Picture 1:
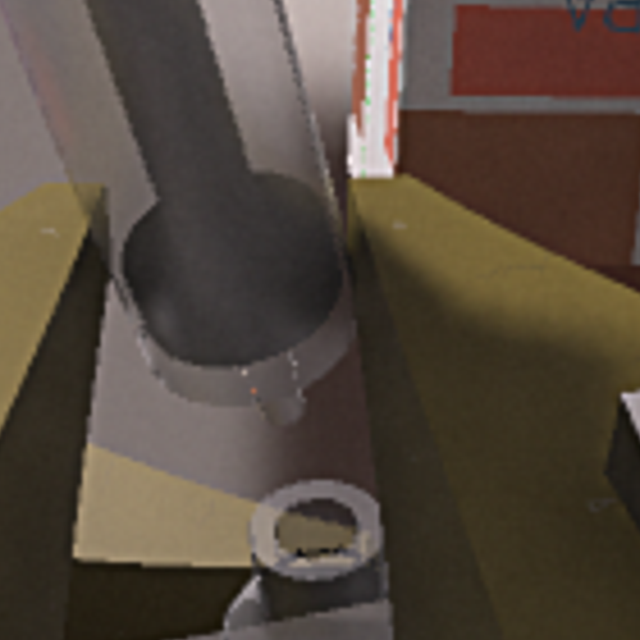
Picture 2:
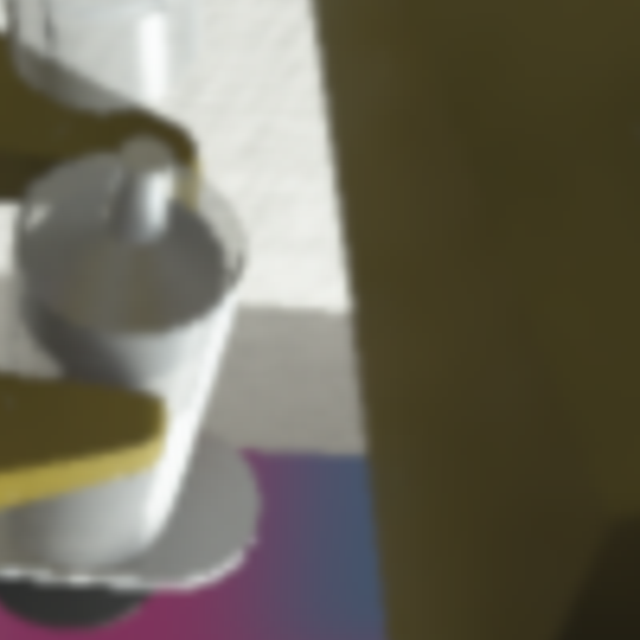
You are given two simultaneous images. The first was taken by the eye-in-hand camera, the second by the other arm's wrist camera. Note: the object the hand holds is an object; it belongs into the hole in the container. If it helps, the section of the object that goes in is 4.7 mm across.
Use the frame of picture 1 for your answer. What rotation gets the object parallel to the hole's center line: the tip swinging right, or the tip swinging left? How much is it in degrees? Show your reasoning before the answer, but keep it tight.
Tip at [283, 409]
30 mm back along its center line: [191, 146]
If it were straight, that would be at [251, 115]
The difference has a component of 62.1 px left
At about 13.69 px/mm, that's 62.1 / 13.69 = 4.5 mm
Its rear end leans asin(4.5 / 30) = 9° that way, so its tip points right
Answer: 9° left
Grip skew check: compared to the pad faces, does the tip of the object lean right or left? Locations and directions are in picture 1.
Right
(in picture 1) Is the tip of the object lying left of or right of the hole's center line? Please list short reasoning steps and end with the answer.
Tip at [283, 409], hole at [316, 528]
Gap along the axis ≈ 13.7 mm
Pushed straight in, it lands at [294, 508]
Its miss has a component of 20.0 px left
Scale that way ≈ 10.62 px/mm
Offset = 20.0 / 10.62 = 1.9 mm
Answer: Left
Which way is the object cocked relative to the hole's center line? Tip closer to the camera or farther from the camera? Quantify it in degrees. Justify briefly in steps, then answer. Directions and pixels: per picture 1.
If it were straight, the object would be seen about 47° from end-on
It's seen about 42° from end-on
Its rear end leans 47 - 42 = 5° closer to the camera, so its tip points farther from the camera
Answer: 5° farther
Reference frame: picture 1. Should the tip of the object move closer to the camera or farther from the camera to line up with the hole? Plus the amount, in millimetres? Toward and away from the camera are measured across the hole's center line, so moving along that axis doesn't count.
2.8 mm closer
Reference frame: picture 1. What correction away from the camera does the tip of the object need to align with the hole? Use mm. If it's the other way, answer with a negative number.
-2.8
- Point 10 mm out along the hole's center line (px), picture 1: [310, 458]
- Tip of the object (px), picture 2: [146, 157]
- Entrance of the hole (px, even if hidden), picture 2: [105, 31]
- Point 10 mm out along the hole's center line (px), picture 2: [109, 106]
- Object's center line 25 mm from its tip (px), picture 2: [114, 324]
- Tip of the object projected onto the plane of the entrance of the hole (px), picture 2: [143, 58]
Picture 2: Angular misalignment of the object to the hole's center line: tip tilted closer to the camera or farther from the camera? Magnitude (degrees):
7° farther
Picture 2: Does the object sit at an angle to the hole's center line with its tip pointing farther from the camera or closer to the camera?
Farther
